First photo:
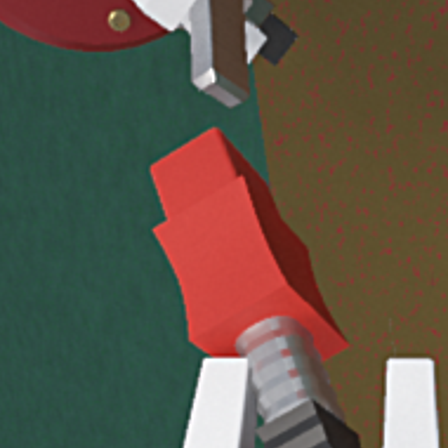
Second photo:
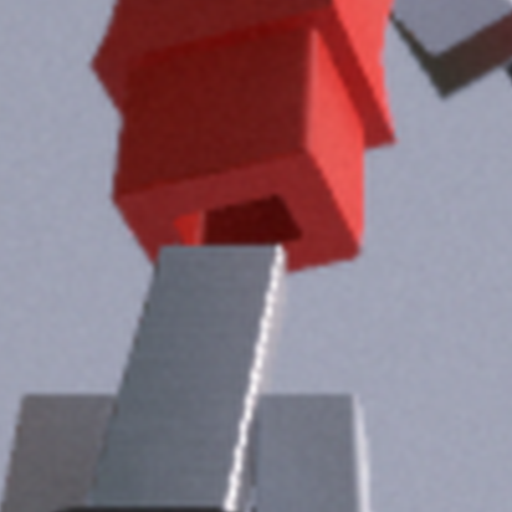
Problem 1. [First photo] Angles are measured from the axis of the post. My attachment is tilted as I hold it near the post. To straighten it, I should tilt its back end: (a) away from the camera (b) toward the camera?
a

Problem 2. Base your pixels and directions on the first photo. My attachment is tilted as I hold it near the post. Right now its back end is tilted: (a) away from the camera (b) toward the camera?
b

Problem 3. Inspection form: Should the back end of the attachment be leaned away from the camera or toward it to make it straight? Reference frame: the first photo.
The back end should be leaned 11° away from the camera.

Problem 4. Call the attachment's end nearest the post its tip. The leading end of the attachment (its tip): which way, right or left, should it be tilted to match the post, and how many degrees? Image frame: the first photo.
Right, 13°

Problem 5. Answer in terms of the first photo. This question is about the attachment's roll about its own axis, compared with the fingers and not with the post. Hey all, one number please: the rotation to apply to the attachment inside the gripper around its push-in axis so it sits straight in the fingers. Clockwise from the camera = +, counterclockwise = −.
19°

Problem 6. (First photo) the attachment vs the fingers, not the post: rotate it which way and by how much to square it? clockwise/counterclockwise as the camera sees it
clockwise, 19°

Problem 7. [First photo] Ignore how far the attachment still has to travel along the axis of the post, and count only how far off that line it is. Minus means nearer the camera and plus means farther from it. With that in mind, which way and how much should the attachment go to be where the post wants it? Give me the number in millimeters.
-3.8 mm

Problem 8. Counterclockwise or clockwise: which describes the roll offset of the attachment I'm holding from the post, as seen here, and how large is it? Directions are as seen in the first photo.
Clockwise, 16°.

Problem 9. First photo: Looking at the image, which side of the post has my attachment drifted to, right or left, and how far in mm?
Left, 2.4 mm

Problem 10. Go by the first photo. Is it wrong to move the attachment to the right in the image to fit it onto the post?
No

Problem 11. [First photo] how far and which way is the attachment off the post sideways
2.4 mm left
